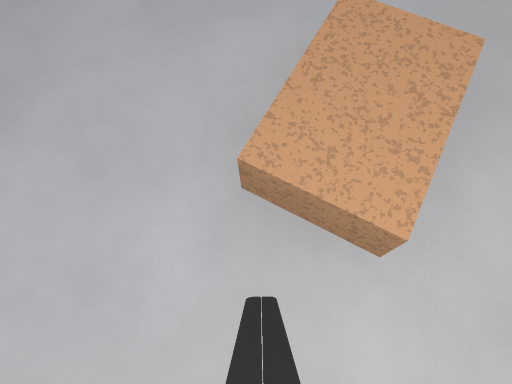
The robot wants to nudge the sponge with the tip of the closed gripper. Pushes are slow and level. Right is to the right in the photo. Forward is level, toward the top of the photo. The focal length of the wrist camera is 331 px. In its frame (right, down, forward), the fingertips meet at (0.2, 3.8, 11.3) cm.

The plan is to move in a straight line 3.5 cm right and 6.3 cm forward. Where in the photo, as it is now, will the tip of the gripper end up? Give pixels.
(346, 140)

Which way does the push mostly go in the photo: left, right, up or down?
up

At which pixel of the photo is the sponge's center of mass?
(360, 114)

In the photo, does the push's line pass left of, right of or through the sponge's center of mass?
Through it

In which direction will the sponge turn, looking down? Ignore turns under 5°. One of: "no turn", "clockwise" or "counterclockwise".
no turn

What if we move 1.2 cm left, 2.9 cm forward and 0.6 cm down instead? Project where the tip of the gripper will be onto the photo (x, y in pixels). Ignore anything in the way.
(231, 225)

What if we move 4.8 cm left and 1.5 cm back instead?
(112, 353)

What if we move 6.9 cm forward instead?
(260, 129)

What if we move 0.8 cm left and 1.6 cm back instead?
(236, 357)
